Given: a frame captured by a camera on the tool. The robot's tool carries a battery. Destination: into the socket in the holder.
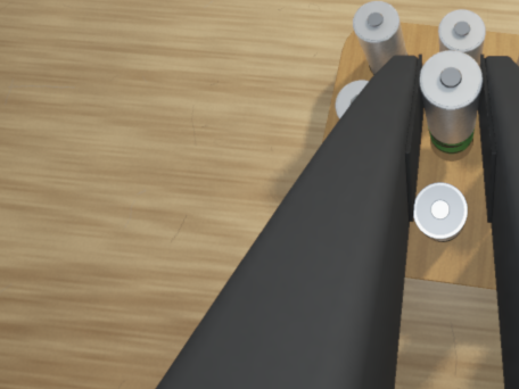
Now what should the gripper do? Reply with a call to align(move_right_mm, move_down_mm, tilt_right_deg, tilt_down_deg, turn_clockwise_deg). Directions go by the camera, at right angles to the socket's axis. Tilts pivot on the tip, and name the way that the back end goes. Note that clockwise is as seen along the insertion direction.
align(0.0, -0.2, 0, 0, 0)
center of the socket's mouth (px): [451, 139]
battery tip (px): [451, 132]
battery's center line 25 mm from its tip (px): [451, 110]
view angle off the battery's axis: 14 deg
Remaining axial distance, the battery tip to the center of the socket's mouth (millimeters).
Hard to tell from nearly end-on: probably 0 to 15 mm. A side view would settle it.
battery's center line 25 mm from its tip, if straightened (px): [451, 110]
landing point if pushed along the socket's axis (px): [451, 140]
